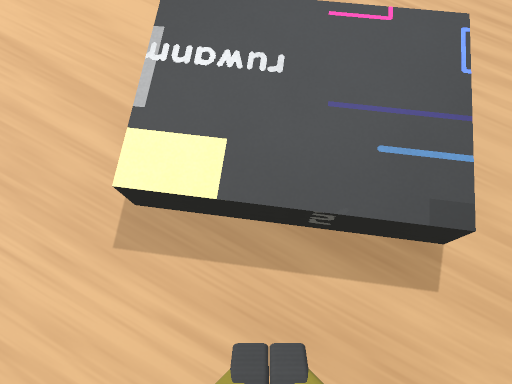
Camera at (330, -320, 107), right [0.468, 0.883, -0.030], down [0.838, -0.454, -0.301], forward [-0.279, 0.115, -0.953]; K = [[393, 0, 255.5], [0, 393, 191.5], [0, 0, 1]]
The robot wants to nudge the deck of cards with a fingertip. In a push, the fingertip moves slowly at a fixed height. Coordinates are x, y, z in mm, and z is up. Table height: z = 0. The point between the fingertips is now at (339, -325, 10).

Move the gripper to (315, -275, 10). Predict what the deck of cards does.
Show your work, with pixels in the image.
The push goes from (269, 364) to (393, 177).
In the image, it goes mostly up.
The center of mass is at (298, 111).
The push's line passes right of the center of mass.
Pushing up, right of the center of mass, turns it counterclockwise.
Answer: It slides, and turns counterclockwise by about 20° (seen from above).
